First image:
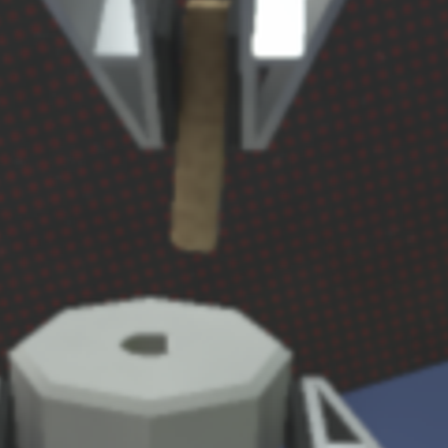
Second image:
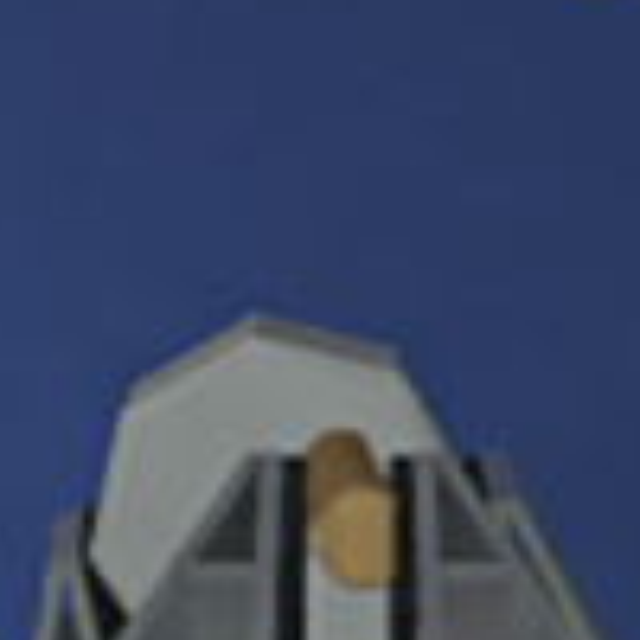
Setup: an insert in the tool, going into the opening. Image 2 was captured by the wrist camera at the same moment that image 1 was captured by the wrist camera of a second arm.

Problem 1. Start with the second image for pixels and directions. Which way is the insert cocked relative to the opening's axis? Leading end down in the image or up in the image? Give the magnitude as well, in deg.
4 degrees down
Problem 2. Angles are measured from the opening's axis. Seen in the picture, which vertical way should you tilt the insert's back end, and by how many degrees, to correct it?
Down, 4°
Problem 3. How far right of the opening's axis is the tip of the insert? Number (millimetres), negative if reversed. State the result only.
+6.0
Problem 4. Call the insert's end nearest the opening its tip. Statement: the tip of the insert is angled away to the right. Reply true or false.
false
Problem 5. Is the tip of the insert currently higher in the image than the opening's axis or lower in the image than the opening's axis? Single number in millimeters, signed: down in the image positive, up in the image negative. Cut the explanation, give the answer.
-9.6
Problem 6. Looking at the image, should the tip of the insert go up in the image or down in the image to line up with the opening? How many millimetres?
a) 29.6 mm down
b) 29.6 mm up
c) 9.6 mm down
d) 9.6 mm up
c
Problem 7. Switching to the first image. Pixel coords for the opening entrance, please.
(150, 343)
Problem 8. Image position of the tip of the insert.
(199, 245)
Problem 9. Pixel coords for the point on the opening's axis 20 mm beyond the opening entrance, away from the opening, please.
(150, 207)
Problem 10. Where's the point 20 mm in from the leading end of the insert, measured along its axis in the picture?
(209, 103)
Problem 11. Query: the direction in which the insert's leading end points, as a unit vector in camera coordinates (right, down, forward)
[-0.05, 0.91, 0.42]
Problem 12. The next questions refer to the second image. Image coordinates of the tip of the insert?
(340, 469)
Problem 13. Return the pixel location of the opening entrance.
(281, 531)
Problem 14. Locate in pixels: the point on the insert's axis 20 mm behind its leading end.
(354, 509)
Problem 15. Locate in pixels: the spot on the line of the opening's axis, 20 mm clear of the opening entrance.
(278, 589)
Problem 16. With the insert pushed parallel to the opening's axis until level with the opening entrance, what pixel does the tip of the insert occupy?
(338, 441)
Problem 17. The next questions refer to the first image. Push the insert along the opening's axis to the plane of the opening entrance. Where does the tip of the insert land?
(197, 321)
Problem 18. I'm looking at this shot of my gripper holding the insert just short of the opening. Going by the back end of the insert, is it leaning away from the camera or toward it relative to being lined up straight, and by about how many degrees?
Away from the camera, 4°
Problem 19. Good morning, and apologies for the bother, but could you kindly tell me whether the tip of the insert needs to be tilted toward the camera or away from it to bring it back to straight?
Away
